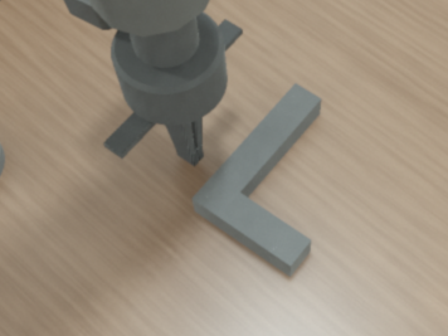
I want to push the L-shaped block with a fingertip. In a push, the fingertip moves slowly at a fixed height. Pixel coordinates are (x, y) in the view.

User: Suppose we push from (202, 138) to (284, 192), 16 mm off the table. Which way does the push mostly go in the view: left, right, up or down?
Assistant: right

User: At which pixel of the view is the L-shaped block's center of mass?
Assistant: (260, 180)

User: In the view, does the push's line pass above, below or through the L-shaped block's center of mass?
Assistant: Through it

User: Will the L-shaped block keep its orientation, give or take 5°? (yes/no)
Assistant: yes
